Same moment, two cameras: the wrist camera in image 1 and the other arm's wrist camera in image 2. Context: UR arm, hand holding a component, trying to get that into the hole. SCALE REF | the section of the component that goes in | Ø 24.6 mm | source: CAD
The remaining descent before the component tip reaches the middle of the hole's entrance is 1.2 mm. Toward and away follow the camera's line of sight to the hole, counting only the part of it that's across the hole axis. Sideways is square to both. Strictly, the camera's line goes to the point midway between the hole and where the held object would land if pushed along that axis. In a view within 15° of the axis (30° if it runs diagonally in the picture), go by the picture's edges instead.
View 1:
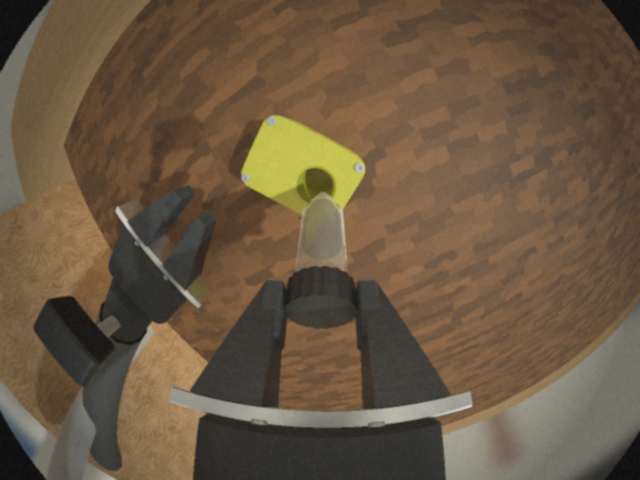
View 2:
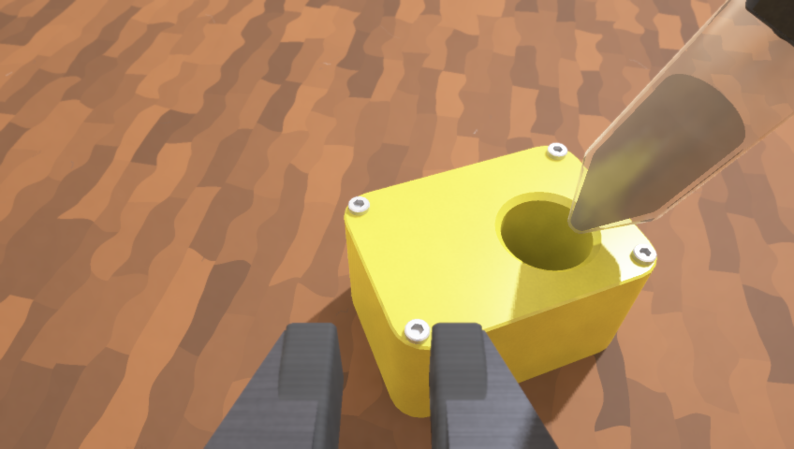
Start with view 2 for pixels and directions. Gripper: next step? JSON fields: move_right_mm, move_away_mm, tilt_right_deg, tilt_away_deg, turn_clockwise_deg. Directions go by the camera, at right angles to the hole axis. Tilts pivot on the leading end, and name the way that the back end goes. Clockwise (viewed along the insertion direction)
{"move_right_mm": -7.1, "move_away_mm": -4.3, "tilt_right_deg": -19, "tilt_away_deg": 1, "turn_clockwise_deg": 0}
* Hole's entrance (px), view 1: [314, 186]
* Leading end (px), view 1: [323, 195]
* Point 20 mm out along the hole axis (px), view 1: [310, 193]
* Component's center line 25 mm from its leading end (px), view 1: [322, 218]
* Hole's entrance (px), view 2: [547, 229]
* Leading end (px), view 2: [577, 224]
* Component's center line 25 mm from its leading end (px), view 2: [633, 173]
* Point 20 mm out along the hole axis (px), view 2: [563, 179]
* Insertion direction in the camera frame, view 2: [-0.01, 0.65, 0.76]
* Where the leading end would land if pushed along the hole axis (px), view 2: [576, 227]
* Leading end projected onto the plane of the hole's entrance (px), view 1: [323, 195]
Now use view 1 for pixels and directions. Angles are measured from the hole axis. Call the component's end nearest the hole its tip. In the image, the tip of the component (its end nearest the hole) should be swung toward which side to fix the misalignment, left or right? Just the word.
right
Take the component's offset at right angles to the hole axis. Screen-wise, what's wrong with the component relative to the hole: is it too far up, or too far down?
It's too far down on the screen.
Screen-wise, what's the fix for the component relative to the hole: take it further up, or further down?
Take it further up on the screen.
